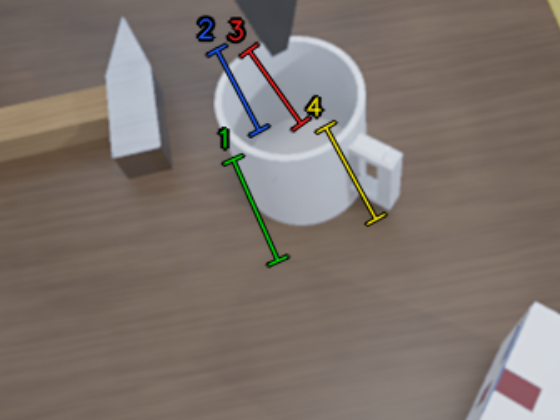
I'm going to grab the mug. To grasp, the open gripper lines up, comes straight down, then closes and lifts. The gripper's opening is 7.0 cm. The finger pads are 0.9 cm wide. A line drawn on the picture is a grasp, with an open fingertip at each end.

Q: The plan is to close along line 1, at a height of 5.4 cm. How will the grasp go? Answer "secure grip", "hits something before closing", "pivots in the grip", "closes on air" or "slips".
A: hits something before closing
